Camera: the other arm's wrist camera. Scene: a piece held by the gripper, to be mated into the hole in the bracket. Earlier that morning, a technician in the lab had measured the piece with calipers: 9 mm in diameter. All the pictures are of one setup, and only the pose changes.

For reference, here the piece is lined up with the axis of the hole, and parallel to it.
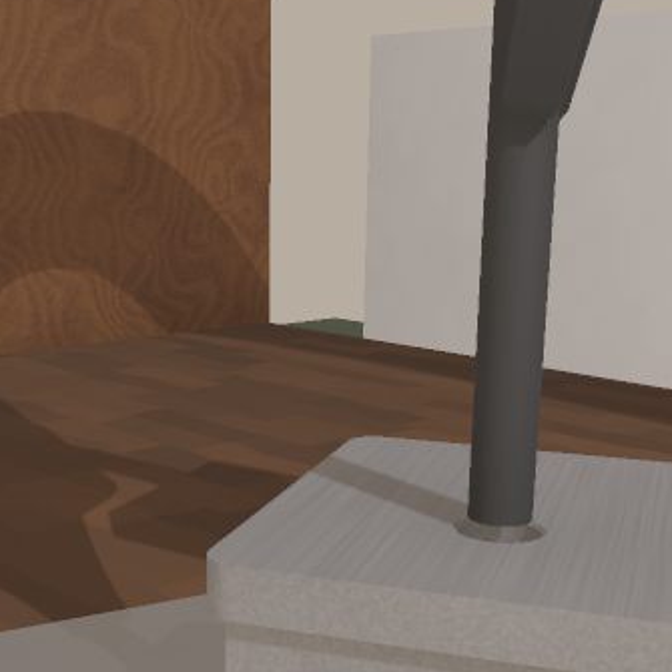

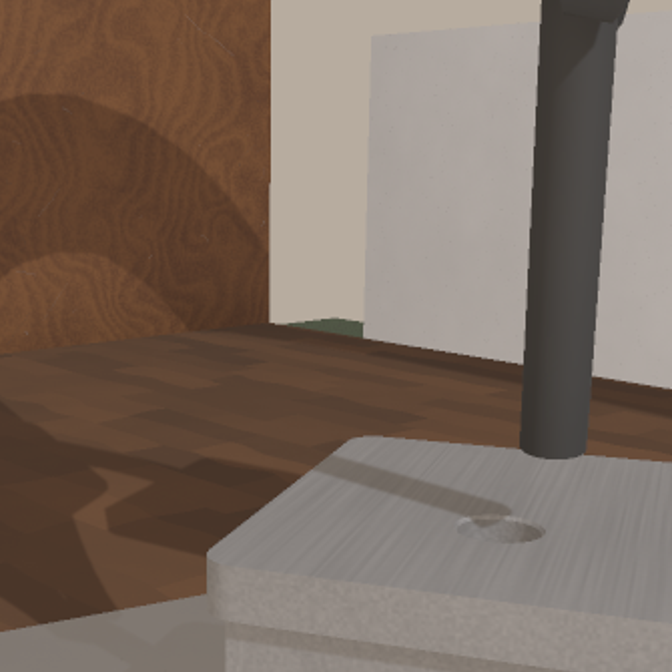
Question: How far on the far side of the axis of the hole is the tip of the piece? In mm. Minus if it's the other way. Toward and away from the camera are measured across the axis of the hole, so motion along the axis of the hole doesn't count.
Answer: 0

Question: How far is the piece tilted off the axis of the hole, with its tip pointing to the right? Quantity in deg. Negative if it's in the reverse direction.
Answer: +0.7

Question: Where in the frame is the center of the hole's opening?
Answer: [499, 528]

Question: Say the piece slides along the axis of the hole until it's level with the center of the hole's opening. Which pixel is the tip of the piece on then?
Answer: [546, 532]

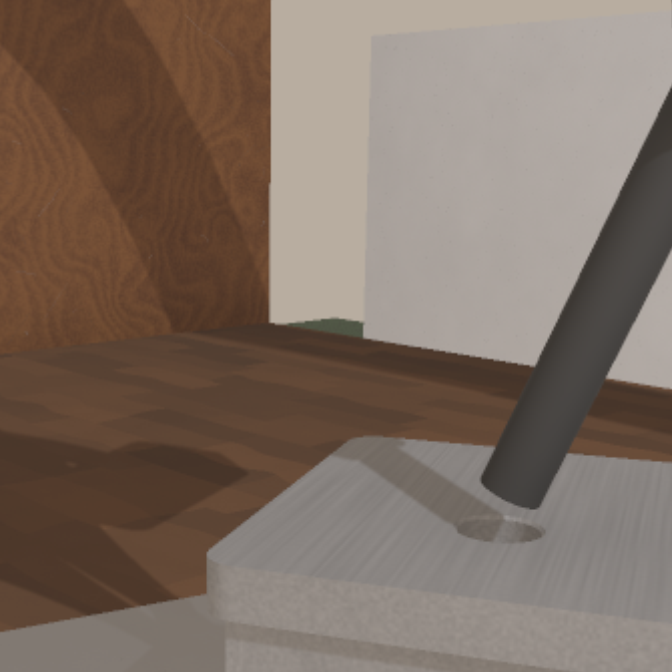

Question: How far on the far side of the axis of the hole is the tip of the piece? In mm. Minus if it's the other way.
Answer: -1

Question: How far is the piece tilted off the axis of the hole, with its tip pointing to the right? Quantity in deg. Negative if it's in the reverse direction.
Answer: -21.7

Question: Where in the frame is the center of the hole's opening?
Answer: [499, 528]

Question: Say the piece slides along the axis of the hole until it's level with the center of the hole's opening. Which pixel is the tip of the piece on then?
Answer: [507, 531]

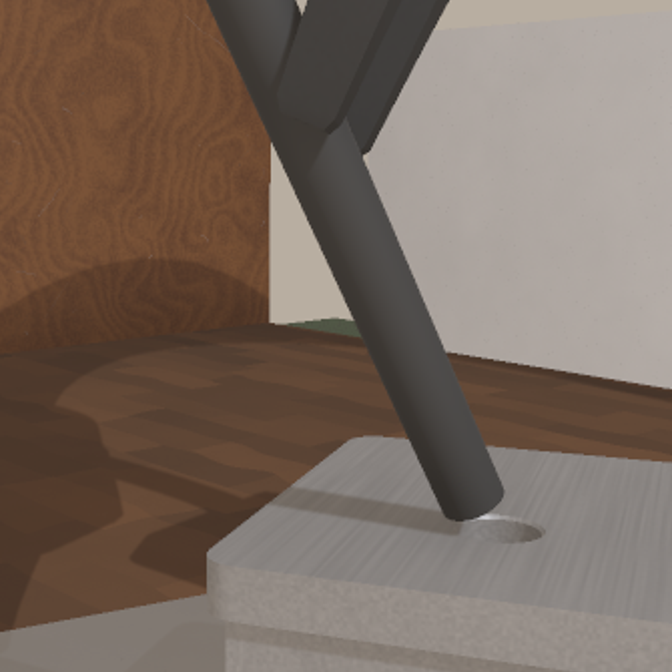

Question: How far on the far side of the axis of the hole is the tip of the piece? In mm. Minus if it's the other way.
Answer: -3

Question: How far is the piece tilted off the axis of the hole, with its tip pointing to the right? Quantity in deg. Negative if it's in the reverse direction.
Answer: +22.2

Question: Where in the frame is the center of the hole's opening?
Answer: [499, 528]

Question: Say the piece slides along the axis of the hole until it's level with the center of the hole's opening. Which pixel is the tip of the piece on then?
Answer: [471, 532]

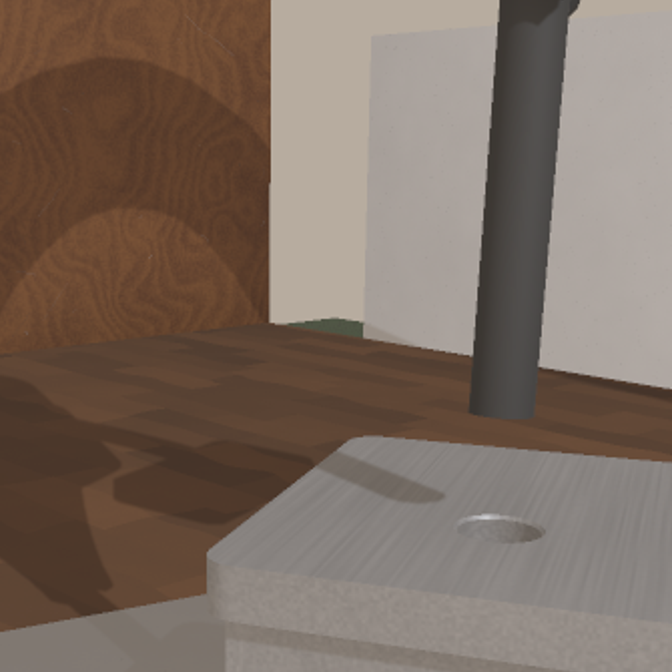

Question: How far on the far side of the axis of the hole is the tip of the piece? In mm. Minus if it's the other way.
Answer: +2

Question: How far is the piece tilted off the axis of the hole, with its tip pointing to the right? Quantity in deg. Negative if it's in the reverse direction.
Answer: -1.2

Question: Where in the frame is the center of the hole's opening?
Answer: [499, 528]

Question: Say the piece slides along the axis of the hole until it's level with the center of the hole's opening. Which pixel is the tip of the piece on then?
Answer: [494, 524]

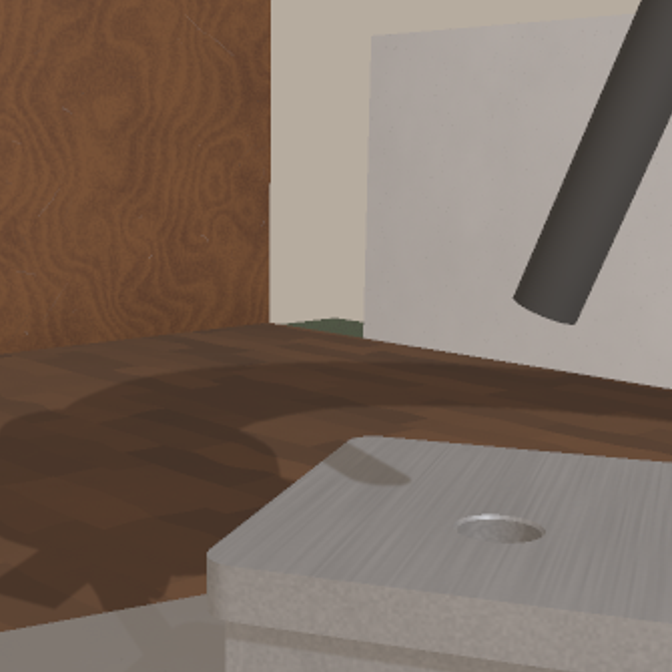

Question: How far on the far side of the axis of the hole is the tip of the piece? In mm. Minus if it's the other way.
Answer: 0

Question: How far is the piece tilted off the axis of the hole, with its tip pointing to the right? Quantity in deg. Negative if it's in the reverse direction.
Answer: -19.7

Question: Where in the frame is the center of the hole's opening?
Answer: [499, 528]

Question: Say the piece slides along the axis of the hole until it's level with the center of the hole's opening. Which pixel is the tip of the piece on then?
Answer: [529, 531]

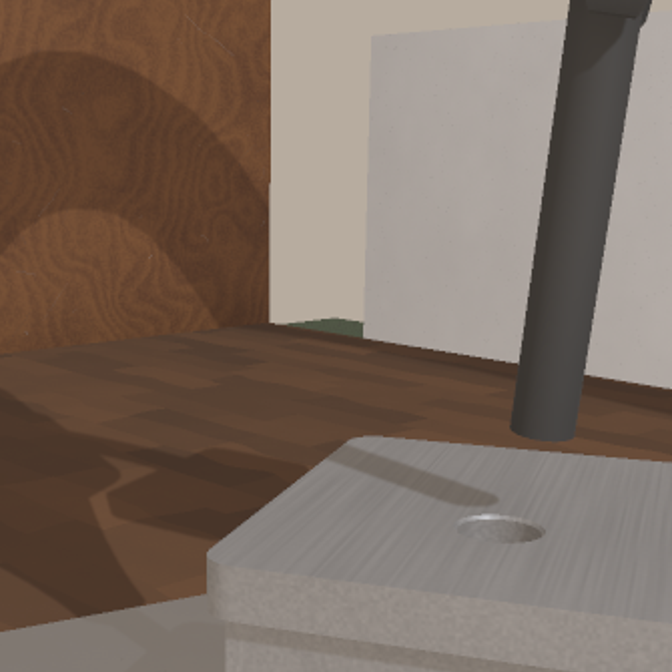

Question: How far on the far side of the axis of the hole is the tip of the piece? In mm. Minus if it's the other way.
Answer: +5

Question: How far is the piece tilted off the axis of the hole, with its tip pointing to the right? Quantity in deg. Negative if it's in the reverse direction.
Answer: -4.3

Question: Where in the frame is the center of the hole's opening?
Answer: [499, 528]

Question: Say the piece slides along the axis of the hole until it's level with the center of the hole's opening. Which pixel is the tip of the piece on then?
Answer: [535, 521]

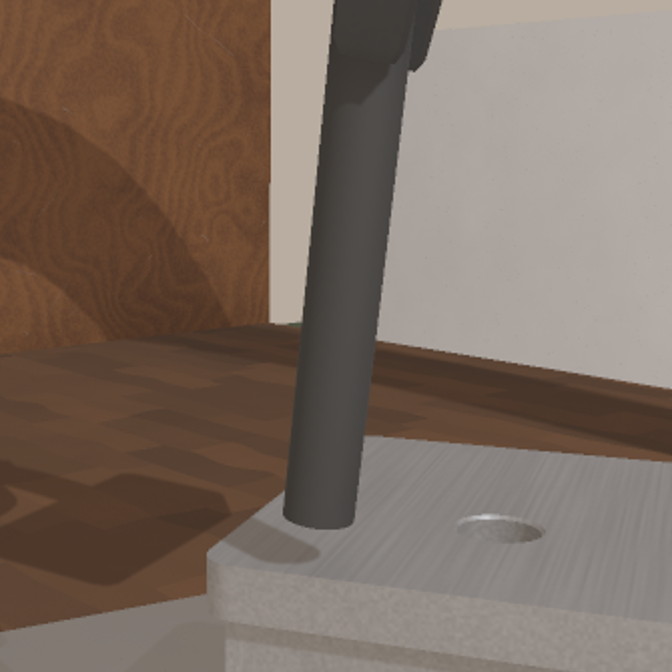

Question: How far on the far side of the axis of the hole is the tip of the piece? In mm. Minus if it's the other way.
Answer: -19

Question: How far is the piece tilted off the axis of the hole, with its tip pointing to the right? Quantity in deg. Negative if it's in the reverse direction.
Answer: -5.2

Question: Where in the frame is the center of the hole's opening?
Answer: [499, 528]

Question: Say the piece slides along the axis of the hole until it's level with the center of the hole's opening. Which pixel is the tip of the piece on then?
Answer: [317, 567]
